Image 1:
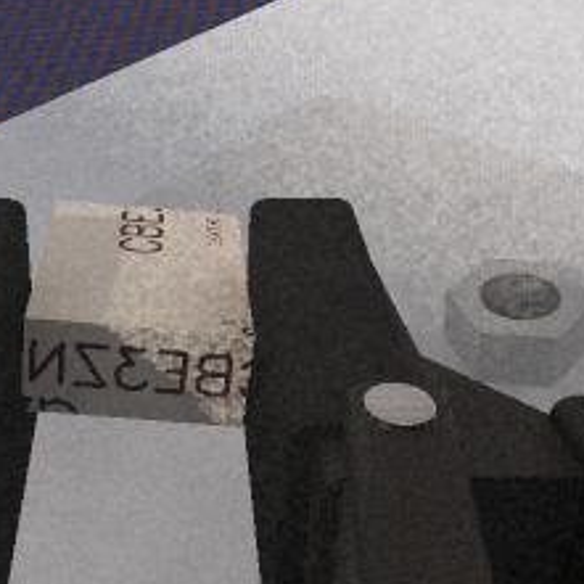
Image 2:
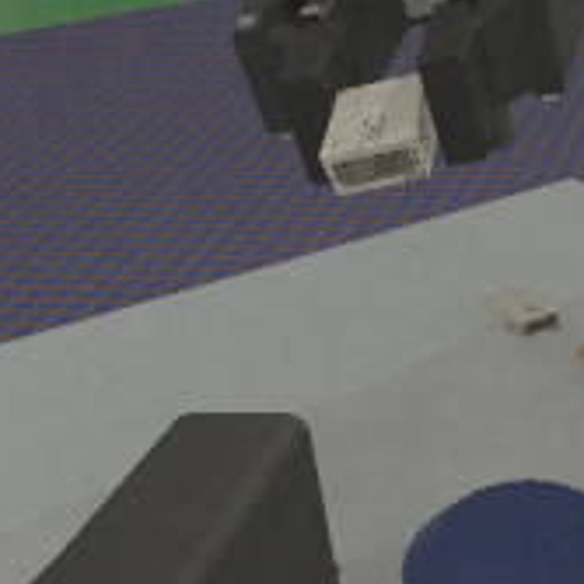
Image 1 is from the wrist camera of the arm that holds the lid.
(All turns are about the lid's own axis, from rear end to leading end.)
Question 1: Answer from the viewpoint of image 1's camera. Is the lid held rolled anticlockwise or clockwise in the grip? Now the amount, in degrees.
Clockwise, 5°

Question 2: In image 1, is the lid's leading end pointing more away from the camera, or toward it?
Away

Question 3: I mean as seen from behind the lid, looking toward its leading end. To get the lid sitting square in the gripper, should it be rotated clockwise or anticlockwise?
Anticlockwise

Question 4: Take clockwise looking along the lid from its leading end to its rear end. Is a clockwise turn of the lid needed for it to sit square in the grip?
Yes

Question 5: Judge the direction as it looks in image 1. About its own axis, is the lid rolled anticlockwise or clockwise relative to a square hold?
Clockwise
